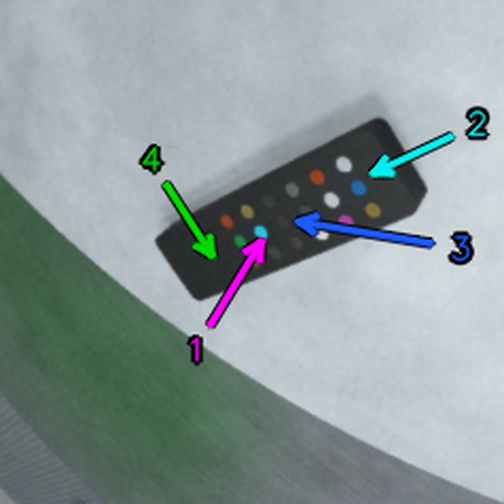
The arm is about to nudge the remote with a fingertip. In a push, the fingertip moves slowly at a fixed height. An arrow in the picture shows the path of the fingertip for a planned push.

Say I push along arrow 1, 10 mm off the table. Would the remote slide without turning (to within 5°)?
No.
